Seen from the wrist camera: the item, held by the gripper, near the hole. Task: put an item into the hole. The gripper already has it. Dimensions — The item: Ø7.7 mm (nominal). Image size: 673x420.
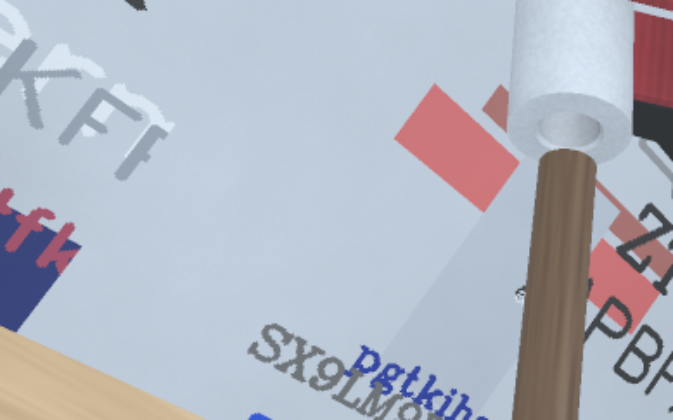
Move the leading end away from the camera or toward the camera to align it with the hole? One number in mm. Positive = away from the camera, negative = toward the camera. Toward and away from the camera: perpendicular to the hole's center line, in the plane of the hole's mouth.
0.0
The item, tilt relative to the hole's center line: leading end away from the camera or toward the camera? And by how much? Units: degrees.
Away, 1°
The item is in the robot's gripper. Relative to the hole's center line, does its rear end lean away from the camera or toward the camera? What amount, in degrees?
Toward, 1°
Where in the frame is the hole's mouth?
(569, 133)
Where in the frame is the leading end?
(567, 166)
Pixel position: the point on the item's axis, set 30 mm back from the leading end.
(548, 385)
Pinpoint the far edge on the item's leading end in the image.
(567, 181)
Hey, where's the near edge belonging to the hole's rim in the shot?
(570, 114)
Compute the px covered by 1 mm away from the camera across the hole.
4.4
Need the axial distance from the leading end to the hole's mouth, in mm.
5.0 mm
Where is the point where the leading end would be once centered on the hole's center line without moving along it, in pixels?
(567, 166)
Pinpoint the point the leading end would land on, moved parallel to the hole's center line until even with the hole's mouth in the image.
(569, 133)
